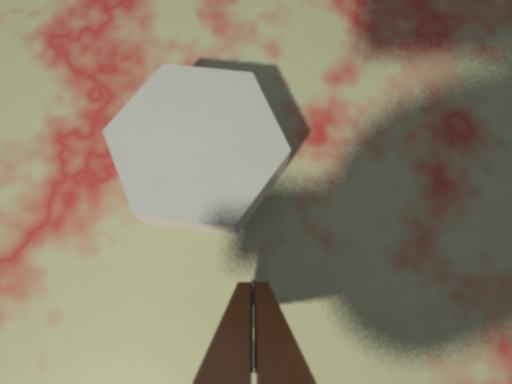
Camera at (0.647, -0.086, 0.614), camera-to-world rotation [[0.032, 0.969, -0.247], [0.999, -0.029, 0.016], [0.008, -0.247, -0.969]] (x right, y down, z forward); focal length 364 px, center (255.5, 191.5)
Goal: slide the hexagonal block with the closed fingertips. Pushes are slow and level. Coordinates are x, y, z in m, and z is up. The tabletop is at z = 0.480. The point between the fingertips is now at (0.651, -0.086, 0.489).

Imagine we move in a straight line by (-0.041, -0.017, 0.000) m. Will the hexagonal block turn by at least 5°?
No.

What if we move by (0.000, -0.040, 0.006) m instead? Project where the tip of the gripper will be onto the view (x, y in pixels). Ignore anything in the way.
(125, 304)
